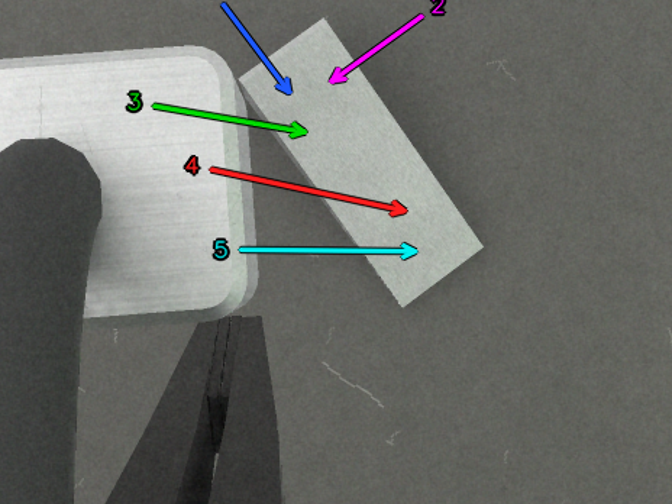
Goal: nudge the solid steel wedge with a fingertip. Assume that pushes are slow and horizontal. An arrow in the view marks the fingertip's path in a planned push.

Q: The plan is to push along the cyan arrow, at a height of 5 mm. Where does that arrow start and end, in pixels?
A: From (240, 249) to (414, 251)

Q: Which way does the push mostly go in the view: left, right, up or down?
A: right

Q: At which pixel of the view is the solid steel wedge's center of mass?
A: (341, 139)

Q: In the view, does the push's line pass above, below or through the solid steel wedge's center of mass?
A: Below it

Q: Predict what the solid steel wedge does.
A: It slides, and turns counterclockwise by about 20° (seen from above).
